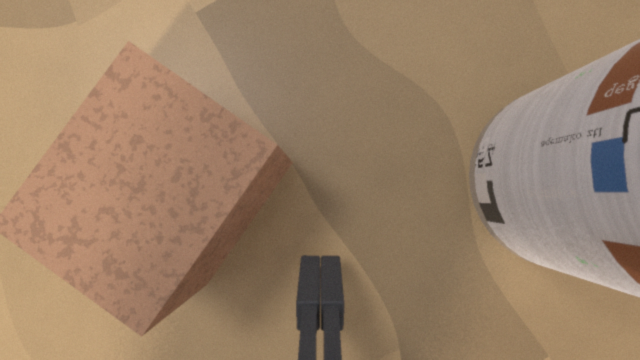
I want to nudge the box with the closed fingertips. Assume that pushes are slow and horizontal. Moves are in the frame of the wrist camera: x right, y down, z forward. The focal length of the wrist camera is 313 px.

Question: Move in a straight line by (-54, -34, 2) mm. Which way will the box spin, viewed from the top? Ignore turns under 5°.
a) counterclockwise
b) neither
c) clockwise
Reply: b
